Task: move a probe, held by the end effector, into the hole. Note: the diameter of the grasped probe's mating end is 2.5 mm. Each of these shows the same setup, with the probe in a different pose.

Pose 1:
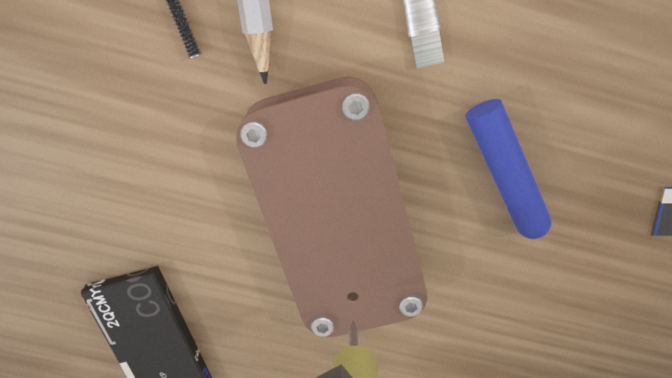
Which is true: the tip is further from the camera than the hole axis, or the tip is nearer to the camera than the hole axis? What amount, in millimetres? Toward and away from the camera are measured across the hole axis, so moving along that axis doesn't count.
0.0 mm

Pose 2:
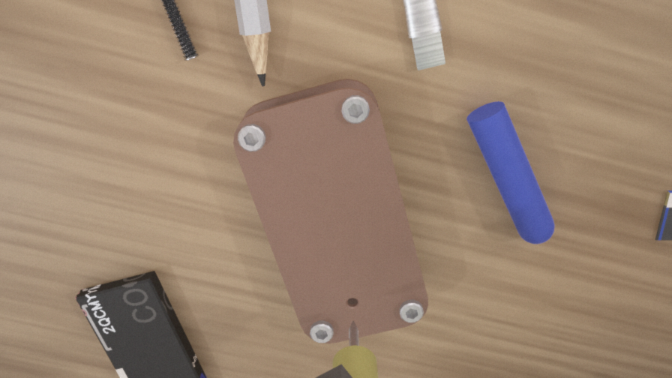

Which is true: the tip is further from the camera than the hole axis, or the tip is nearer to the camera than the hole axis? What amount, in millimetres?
0.0 mm

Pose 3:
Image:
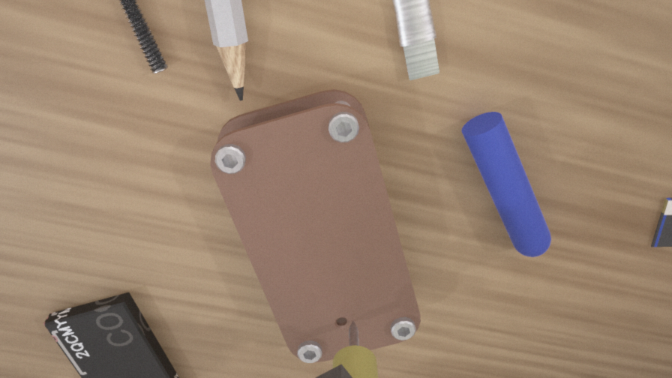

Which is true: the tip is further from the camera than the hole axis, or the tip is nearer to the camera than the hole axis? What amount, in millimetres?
0.3 mm nearer

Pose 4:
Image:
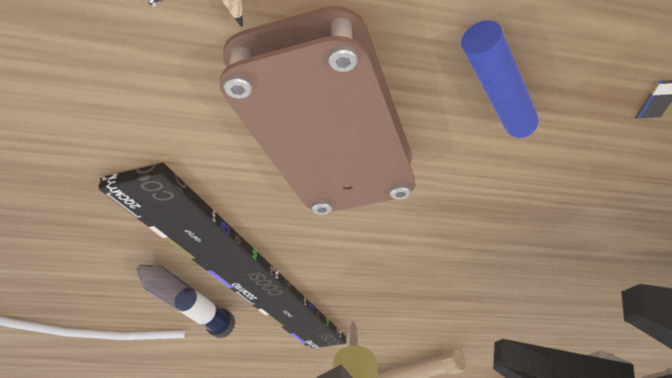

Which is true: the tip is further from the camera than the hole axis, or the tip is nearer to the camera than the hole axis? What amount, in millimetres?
2.4 mm nearer

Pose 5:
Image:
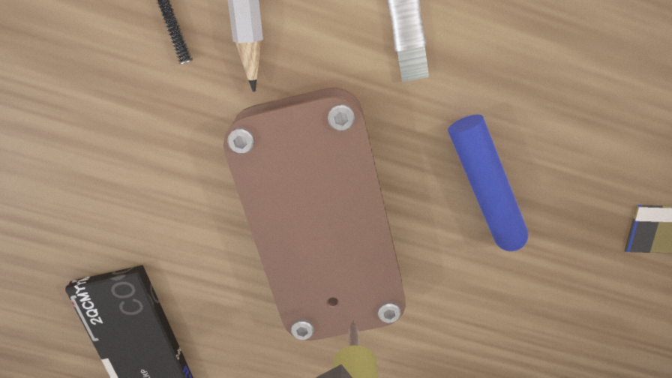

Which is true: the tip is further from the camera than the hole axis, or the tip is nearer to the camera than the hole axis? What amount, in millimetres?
3.4 mm nearer

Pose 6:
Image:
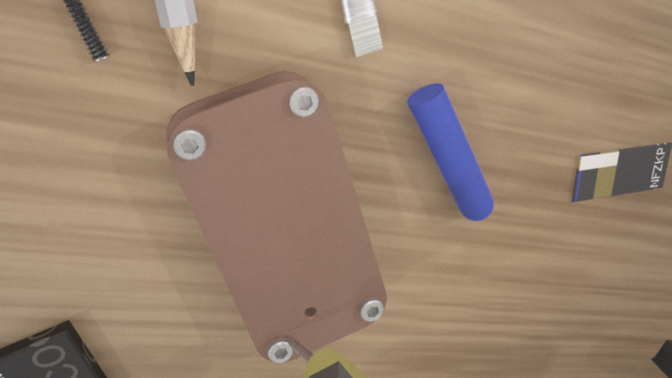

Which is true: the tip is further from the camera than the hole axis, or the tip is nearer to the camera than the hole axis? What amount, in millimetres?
2.3 mm further
